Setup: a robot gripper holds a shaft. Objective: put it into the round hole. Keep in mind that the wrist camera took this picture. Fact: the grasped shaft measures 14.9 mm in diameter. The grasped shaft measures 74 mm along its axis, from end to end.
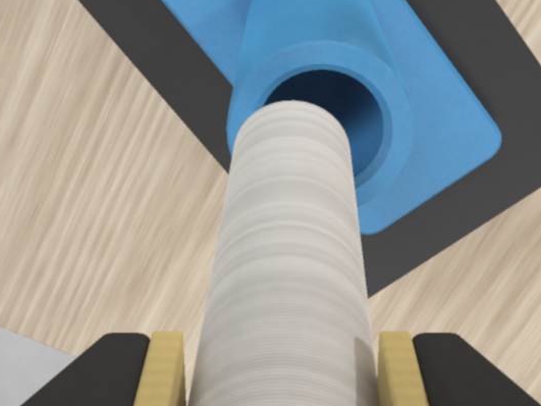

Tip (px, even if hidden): (291, 150)
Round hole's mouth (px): (321, 132)
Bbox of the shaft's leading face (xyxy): [242, 105, 341, 194]
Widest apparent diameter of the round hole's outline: 127 px
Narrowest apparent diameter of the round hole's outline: 117 px
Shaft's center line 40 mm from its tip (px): (285, 355)
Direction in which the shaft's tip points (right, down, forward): [0.03, -0.39, 0.92]
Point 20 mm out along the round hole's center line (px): (327, 195)
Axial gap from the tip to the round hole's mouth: 8 mm
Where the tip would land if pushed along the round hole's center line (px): (291, 127)
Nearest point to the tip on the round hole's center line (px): (323, 155)

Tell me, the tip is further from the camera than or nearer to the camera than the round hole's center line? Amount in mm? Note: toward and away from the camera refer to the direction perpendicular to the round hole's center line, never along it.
Nearer, 1 mm

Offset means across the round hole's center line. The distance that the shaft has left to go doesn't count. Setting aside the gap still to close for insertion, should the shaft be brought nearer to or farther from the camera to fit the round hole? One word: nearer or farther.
farther

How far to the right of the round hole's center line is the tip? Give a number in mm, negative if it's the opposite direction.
-4

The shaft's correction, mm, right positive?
4 mm

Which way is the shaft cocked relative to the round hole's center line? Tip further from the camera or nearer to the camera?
Nearer

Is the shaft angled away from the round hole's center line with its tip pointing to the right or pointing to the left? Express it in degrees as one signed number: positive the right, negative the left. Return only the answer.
1
